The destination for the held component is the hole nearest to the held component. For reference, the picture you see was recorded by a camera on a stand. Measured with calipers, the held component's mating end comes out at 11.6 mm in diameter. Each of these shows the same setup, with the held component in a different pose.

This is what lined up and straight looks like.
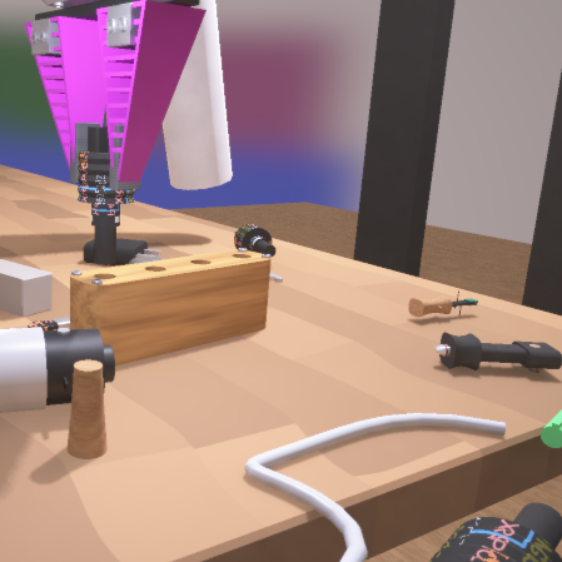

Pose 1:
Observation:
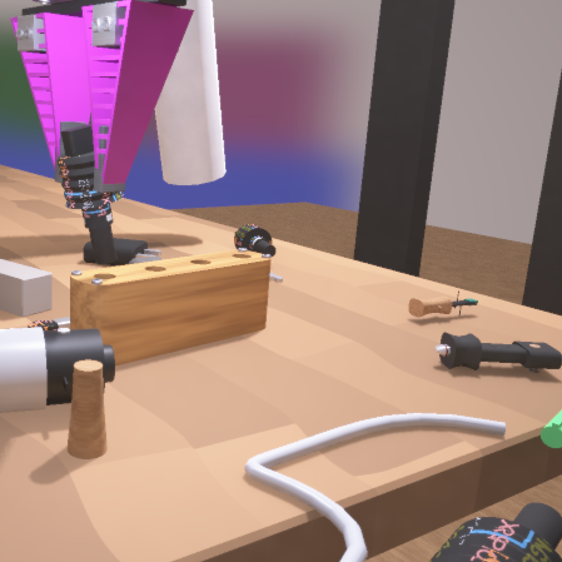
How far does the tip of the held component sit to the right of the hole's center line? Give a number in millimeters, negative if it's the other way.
0.8

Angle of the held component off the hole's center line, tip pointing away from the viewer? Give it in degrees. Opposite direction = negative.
5

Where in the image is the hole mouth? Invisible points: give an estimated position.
[104, 276]
